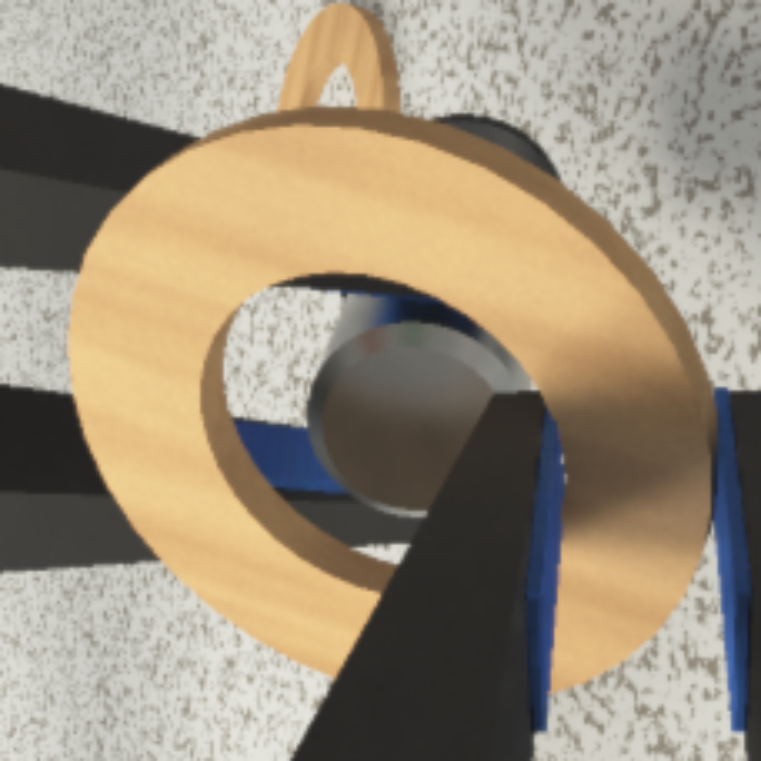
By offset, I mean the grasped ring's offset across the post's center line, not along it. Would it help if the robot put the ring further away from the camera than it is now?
Yes

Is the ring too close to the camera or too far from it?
Too close

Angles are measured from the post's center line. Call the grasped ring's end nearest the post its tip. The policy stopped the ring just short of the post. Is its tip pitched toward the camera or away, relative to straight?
Its tip is pitched toward the camera.

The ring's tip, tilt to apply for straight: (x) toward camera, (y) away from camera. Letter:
y

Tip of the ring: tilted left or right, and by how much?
Right by 13°

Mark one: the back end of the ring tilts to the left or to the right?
left
